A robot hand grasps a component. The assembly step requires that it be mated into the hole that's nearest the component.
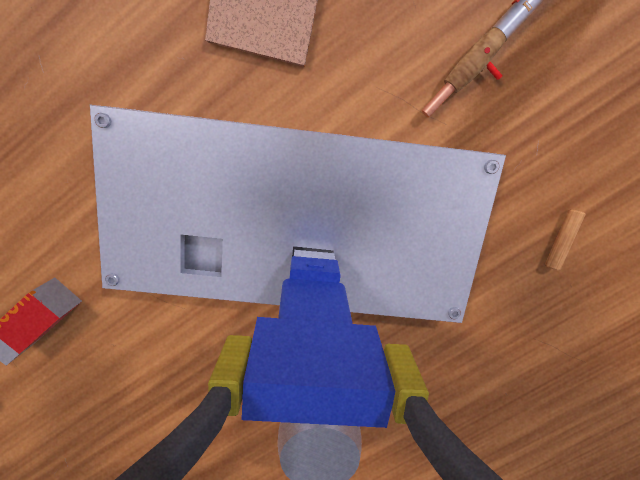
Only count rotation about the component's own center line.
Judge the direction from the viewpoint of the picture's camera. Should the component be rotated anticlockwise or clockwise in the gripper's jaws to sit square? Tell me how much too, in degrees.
3° anticlockwise
